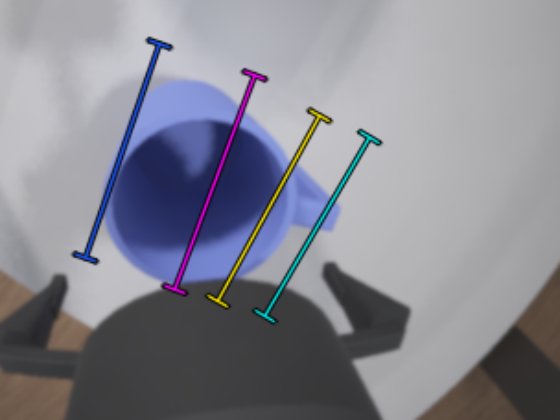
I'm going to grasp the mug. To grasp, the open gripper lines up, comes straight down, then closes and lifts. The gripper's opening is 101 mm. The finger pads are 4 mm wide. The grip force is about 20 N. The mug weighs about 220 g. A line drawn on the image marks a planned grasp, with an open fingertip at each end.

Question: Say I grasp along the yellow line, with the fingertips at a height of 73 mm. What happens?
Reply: It's held firmly, and lifts cleanly.
